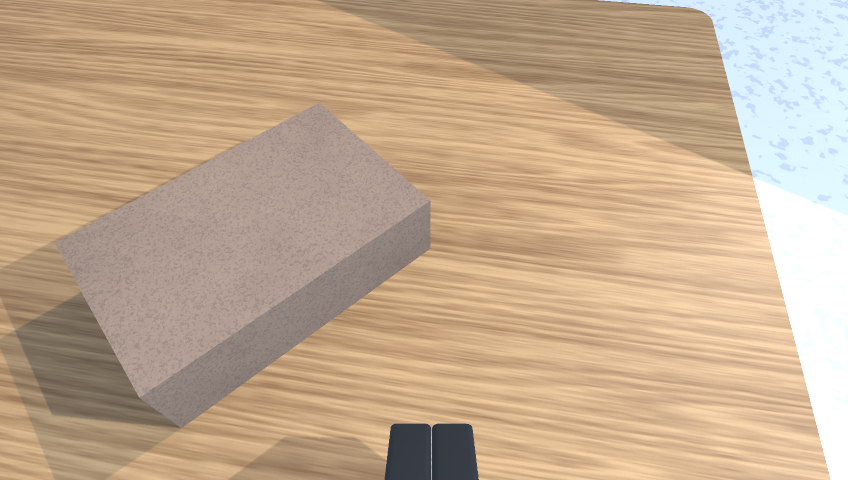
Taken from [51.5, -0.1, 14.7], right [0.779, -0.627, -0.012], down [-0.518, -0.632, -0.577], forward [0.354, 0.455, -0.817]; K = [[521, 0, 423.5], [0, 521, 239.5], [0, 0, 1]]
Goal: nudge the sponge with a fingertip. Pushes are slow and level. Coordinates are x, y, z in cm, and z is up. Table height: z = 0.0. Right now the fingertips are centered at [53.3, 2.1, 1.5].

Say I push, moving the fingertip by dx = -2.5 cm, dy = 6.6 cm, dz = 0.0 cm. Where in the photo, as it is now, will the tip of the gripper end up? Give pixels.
[212, 323]

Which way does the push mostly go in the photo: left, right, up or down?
left

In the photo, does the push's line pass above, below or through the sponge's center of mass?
Below it

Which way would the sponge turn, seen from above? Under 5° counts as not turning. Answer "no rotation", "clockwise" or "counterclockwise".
clockwise
